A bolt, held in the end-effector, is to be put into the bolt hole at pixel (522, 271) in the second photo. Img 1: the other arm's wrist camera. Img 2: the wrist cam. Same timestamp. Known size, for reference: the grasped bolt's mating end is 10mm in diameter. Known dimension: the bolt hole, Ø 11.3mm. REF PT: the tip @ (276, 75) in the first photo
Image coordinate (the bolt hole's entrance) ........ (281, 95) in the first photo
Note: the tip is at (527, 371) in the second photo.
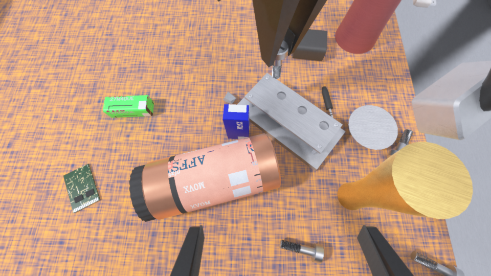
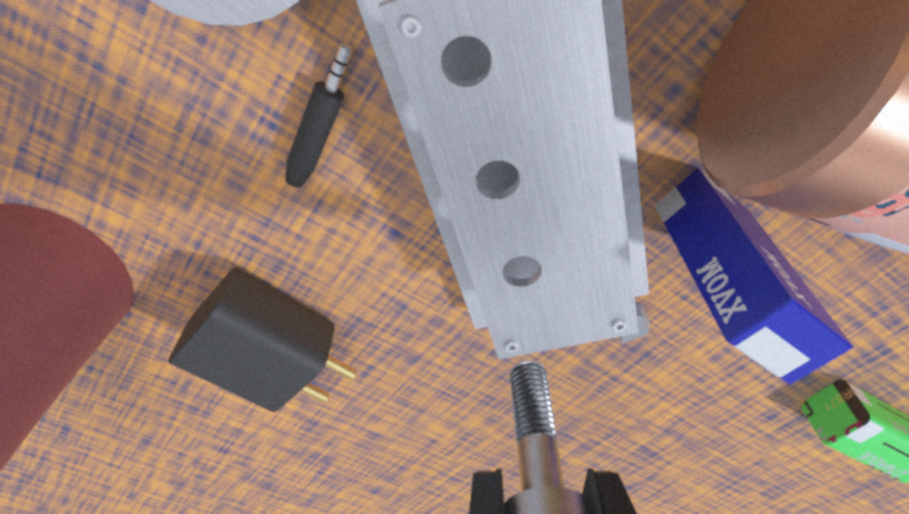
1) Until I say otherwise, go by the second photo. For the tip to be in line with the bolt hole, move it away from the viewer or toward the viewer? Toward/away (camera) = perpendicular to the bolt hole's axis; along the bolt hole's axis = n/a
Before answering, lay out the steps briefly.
The second photo: tip at (527, 371), bolt hole at (522, 271)
The first photo: tip at (276, 75), bolt hole at (281, 95)
Let g be the gap along the axis, d the offset away from the second photo's camera, and s the offset to the right in the second photo
s ≈ -2.5 mm
In the second photo it looks 26.6 mm out along the axis: 0.64 g + 0.77 d + 0.01 s = 26.6
In the first photo it looks -11.5 mm across the axis (right is positive): -0.87 d - 0.5 s = -11.5
Solving: g = 24.0 mm, d = 14.7 mm
Final answer: toward
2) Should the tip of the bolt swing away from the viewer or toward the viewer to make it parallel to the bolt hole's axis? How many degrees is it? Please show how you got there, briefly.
Tip at (527, 371)
30 mm back along its center line: (541, 478)
If it were straight, that would be at (541, 473)
The difference has a component of 4.8 px away from the viewer
At about 2.43 px/mm, that's 4.8 / 2.43 = 2.0 mm
Its back end leans asin(2.0 / 30) = 4° that way, so its tip points toward the viewer
Final answer: away, 4°
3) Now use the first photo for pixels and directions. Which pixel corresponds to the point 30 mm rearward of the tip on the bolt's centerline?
(277, 57)
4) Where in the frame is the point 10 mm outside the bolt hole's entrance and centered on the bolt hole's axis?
(282, 91)
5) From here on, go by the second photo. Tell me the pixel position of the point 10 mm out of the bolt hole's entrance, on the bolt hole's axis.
(525, 295)
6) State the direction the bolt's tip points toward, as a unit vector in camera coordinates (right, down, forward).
[-0.01, -0.66, 0.75]
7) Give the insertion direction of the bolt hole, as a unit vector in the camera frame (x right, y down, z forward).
[0.00, -0.61, 0.79]
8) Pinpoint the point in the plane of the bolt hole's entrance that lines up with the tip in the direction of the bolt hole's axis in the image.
(519, 310)
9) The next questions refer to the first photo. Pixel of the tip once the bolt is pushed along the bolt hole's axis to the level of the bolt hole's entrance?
(274, 86)
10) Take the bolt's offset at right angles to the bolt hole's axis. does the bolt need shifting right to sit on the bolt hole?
yes
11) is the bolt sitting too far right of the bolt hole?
no
